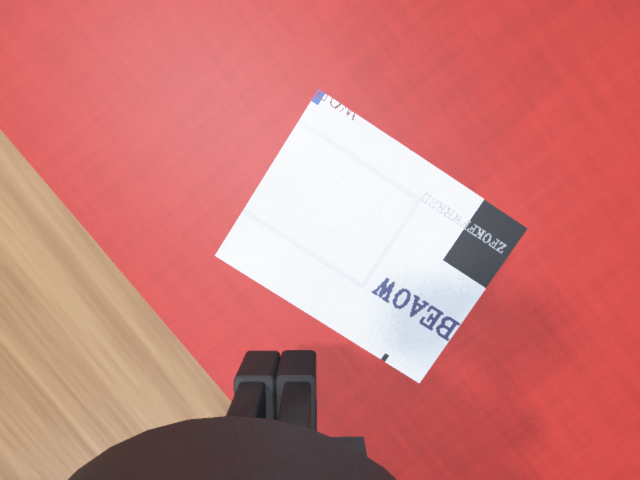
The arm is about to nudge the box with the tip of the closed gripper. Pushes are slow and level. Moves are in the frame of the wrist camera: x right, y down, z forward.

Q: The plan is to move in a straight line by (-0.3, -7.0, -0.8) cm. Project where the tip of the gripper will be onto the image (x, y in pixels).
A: (269, 158)

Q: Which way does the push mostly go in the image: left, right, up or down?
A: up

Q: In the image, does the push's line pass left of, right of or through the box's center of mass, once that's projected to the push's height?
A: Left of it

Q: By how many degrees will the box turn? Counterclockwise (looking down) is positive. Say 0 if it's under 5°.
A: -45
